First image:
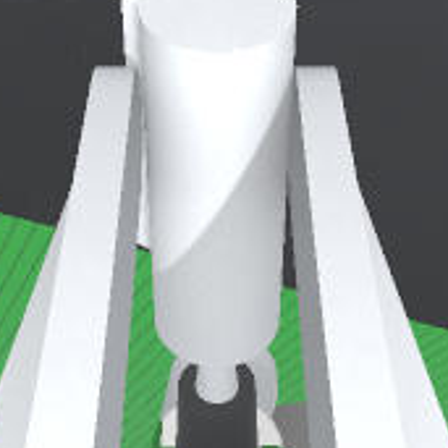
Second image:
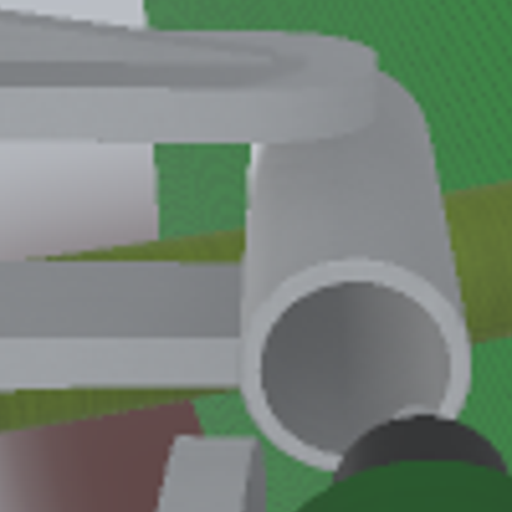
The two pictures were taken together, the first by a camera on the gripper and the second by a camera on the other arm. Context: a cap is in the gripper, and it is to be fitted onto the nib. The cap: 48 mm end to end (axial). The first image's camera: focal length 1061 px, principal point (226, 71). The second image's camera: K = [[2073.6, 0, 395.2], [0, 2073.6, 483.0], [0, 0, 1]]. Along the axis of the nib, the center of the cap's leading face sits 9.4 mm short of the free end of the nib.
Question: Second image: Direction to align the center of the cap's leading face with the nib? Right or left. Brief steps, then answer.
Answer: Leading end at (355, 370), nib at (418, 431)
Gap along the axis ≈ 9.4 mm
Pushed straight on, it lands at (355, 431)
Its miss has a component of 63.0 px left
Scale that way ≈ 15.68 px/mm
Offset = 63.0 / 15.68 = 4.0 mm
Answer: right

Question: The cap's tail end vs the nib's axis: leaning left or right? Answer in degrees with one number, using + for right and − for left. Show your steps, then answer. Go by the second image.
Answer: Leading end at (355, 370)
30 mm back along its center line: (345, 219)
If it were straight, that would be at (356, 219)
The difference has a component of 11.0 px left
At about 12.4 px/mm, that's 11.0 / 12.4 = 0.9 mm
Its tail end leans asin(0.9 / 30) = 2° that way, so its leading end points right
Answer: -2
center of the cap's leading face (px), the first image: (217, 317)
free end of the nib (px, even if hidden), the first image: (217, 341)
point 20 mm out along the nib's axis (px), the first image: (217, 235)
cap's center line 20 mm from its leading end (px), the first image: (217, 204)
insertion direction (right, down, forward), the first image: [-0.01, 0.81, 0.58]
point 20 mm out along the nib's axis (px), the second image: (411, 311)
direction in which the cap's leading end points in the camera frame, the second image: [0.04, 0.45, -0.89]
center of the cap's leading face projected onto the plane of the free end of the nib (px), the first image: (217, 365)
